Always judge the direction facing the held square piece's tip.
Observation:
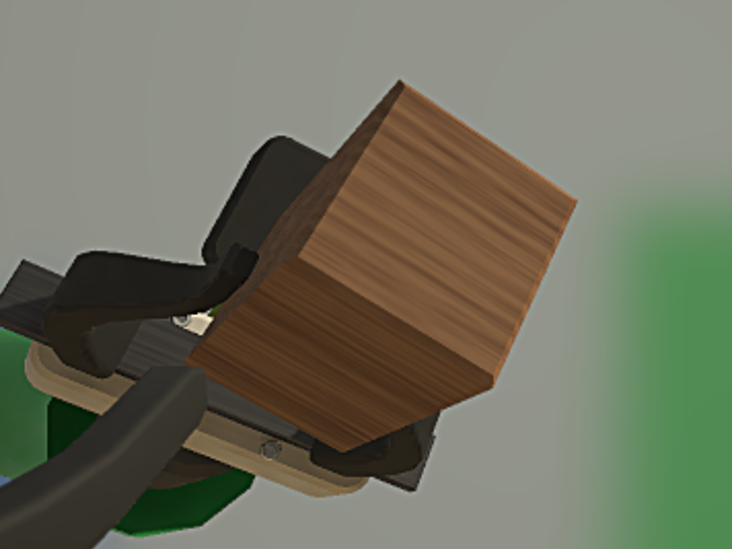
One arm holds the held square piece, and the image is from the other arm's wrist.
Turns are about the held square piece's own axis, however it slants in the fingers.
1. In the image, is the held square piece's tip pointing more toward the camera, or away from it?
toward
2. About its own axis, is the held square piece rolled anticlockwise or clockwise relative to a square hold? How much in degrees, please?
clockwise, 7°
